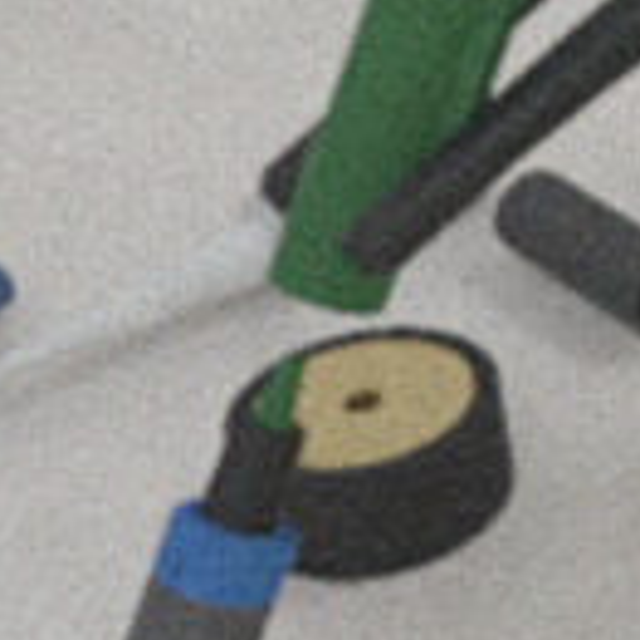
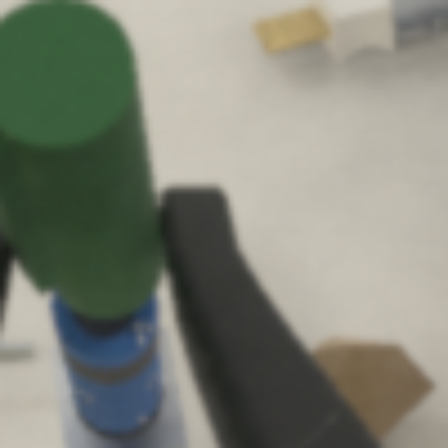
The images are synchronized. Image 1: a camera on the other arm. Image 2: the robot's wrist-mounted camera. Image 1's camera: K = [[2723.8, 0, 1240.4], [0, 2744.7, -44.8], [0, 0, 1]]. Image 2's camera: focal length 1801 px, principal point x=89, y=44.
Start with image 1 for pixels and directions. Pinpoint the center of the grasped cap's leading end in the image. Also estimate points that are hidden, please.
x=325, y=293

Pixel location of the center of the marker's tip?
x=296, y=356

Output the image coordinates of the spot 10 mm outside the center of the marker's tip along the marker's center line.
x=330, y=261

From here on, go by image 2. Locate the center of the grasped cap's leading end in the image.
x=106, y=261

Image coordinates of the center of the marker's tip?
x=98, y=265

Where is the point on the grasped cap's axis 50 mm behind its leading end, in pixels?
x=60, y=88

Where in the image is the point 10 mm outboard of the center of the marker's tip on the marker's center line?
x=94, y=240

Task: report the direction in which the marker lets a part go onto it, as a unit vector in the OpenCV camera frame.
[0.04, 0.37, 0.93]

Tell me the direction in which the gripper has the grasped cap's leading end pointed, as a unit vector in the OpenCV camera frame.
[0.08, 0.38, 0.92]

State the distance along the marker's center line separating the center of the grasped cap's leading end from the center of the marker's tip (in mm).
6.5 mm

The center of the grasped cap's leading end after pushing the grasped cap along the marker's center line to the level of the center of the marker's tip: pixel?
x=108, y=276

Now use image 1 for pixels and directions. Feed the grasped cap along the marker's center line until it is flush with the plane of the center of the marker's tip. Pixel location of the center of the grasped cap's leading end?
x=303, y=354

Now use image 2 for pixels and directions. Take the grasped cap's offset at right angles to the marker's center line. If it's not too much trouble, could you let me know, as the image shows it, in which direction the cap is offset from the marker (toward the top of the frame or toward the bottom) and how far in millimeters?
Toward the bottom of the frame, 1.2 mm

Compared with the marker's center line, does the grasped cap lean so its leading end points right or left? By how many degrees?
right, 2°

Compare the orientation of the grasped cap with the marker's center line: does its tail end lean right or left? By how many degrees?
left, 2°

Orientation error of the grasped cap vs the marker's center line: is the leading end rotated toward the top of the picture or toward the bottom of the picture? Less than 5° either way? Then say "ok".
ok
